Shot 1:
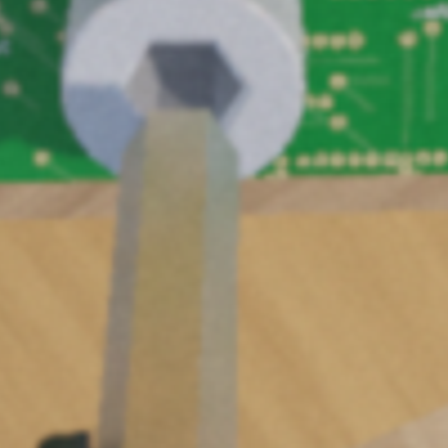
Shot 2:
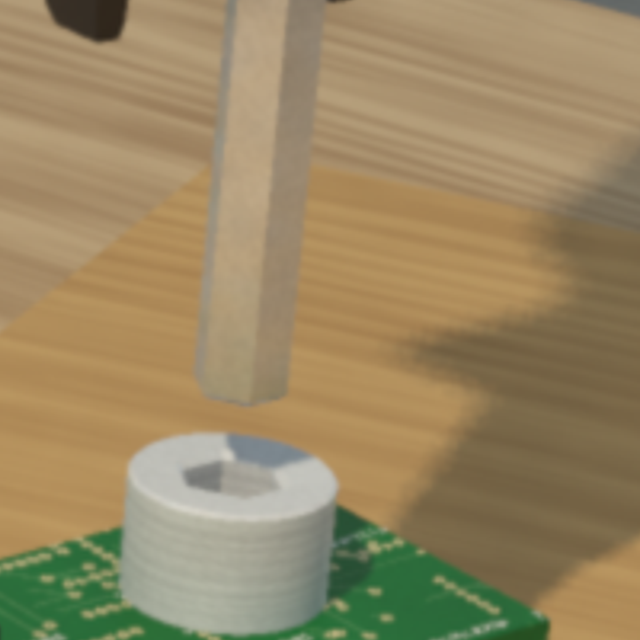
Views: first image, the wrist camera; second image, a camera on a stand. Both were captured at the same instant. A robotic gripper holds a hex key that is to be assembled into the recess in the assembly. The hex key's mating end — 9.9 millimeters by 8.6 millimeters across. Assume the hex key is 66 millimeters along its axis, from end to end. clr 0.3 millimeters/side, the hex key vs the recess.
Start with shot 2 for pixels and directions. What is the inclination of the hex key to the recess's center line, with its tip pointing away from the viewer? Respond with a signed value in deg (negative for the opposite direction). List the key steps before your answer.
Tip at (239, 389)
30 mm back along its center line: (266, 105)
If it were straight, that would be at (265, 105)
The difference has a component of 0.1 px away from the viewer
At about 3.3 px/mm, that's 0.1 / 3.3 = 0.0 mm
Its rear end leans asin(0.0 / 30) = 0° that way
=> 0

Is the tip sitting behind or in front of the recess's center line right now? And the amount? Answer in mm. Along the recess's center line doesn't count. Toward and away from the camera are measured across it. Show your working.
Shot 2: tip at (239, 389), recess at (233, 473)
Shot 1: tip at (180, 149), recess at (182, 92)
Let g be the gap along the axis, d the offset away from shot 2's camera, and s the offset to the right in shot 2
s ≈ -0.1 mm
In shot 2 it looks 8.4 mm out along the axis: 0.92 g + 0.4 d = 8.4
In shot 1 it looks 0.0 mm across the axis (right is positive): -0.62 d - 0.79 s = 0.0
Solving: g = 9.1 mm, d = 0.1 mm
=> Behind, 0.1 mm

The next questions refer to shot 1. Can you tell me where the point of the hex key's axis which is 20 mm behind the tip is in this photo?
(173, 287)

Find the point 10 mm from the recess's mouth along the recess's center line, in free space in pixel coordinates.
(180, 153)

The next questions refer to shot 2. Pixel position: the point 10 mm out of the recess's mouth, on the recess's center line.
(241, 382)

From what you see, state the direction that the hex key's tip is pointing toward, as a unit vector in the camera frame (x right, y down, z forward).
[-0.12, 0.90, 0.42]

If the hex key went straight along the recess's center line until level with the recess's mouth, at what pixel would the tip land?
(232, 472)

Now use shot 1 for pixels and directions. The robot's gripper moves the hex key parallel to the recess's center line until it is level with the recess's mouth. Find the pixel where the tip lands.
(182, 94)
